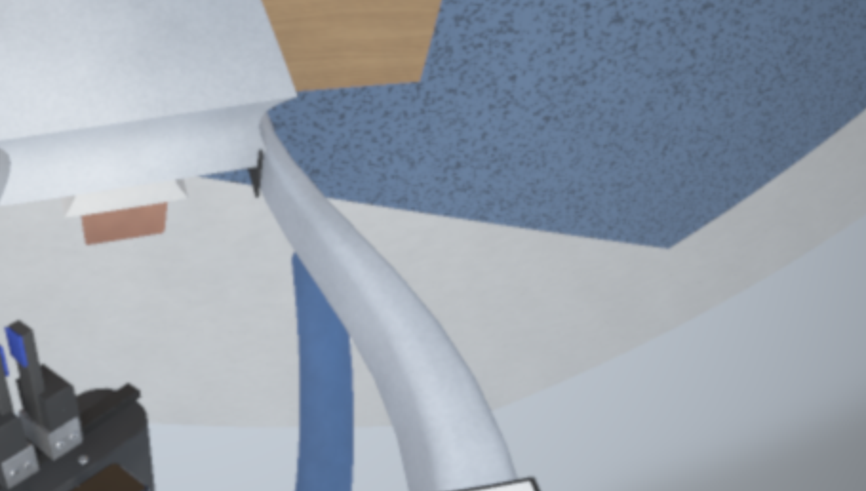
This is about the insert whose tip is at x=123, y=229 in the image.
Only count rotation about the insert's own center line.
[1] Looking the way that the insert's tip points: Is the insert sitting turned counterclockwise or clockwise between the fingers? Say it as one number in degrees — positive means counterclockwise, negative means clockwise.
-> 10.0
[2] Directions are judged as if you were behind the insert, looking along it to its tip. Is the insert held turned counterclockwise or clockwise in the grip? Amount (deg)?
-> Counterclockwise, 10.0°
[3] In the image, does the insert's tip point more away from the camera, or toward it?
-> Away
